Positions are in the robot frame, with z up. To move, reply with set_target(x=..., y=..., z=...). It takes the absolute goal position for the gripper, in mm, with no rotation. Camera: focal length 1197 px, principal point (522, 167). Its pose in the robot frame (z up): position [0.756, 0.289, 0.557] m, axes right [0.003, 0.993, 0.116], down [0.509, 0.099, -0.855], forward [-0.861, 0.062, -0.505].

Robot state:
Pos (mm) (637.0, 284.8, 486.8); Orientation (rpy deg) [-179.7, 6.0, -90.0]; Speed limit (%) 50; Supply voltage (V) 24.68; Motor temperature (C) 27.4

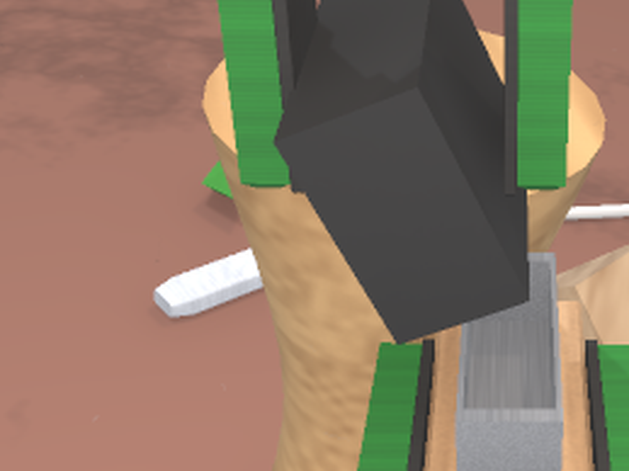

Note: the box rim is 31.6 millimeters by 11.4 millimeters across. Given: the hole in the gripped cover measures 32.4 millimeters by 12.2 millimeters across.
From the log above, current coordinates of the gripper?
(637.0, 284.8, 486.8)
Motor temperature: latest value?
27.4 C
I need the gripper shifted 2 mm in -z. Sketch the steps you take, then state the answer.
Now at (637.0, 284.8, 486.8)
Move by (0.0, 0.0, -2.0)
x: 637.0 + 0.0 = 637.0
y: 284.8 + 0.0 = 284.8
z: 486.8 - 2.0 = 484.8
Answer: set_target(x=637.0, y=284.8, z=484.8)
